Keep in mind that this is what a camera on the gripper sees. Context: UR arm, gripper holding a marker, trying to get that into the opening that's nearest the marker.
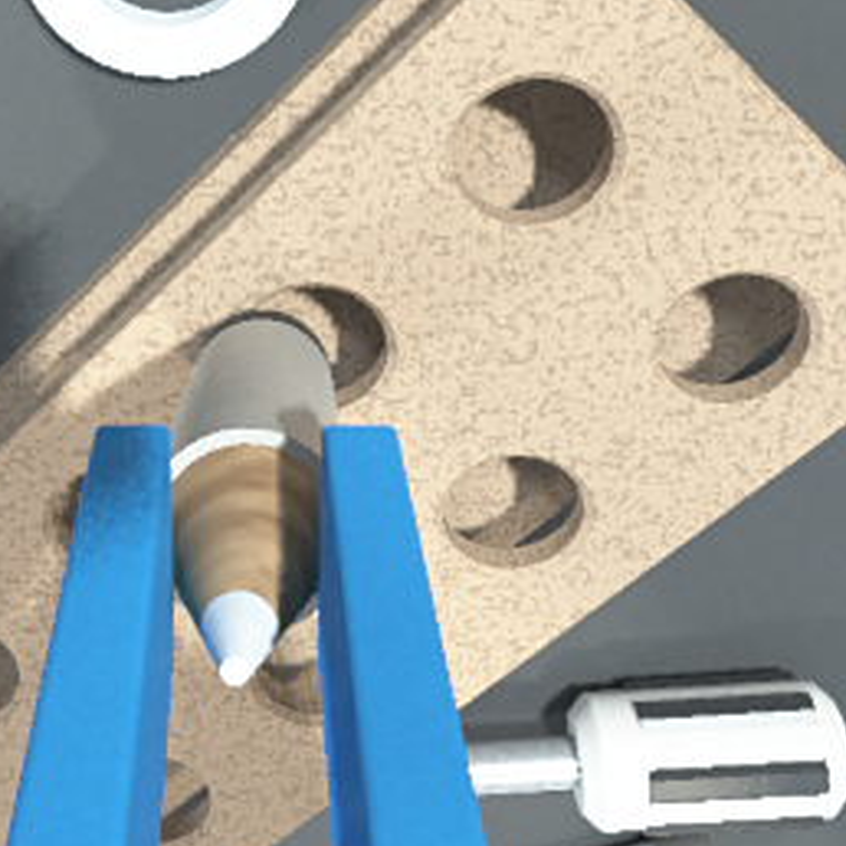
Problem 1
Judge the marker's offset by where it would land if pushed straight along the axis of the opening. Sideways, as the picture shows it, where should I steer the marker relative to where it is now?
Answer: Further right
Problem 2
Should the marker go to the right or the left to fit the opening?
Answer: It should go to the right.
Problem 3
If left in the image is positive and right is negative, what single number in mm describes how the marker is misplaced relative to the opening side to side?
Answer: +6.7 mm
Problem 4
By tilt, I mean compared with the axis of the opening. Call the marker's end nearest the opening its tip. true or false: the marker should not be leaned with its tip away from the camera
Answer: true
